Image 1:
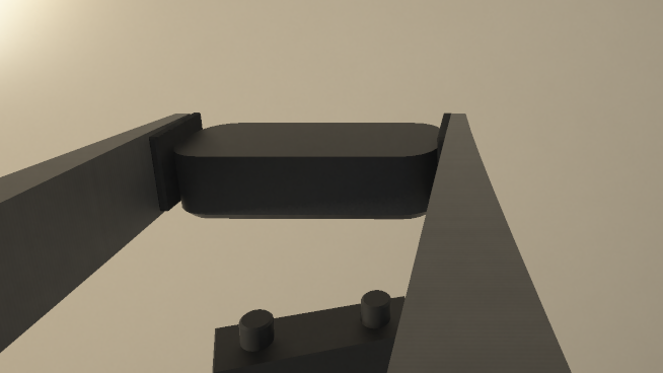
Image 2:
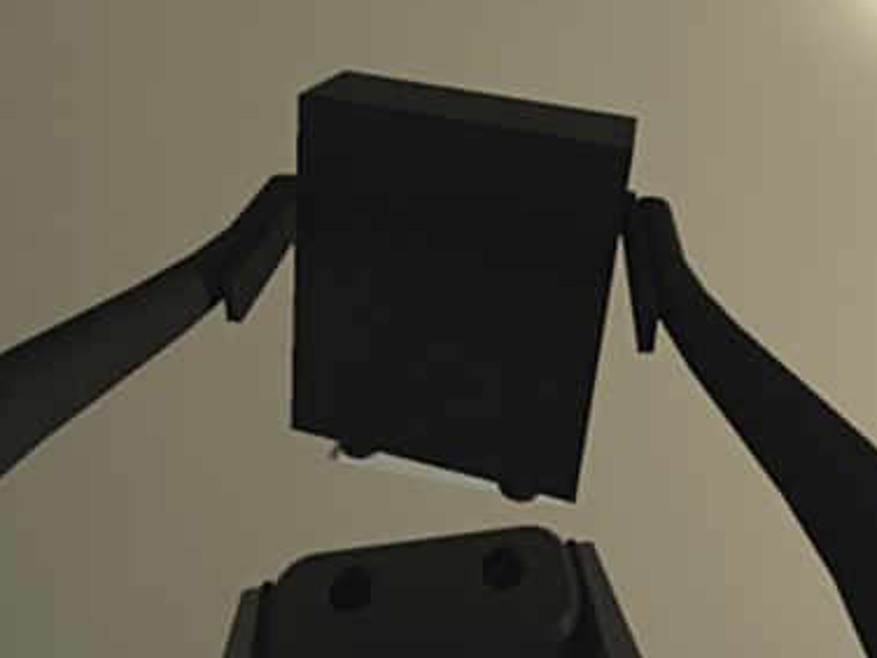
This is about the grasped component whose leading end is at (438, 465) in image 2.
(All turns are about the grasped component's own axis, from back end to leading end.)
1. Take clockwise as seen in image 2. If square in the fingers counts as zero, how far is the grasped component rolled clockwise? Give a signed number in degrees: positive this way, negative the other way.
+8
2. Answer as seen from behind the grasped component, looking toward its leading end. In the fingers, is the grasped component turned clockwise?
yes
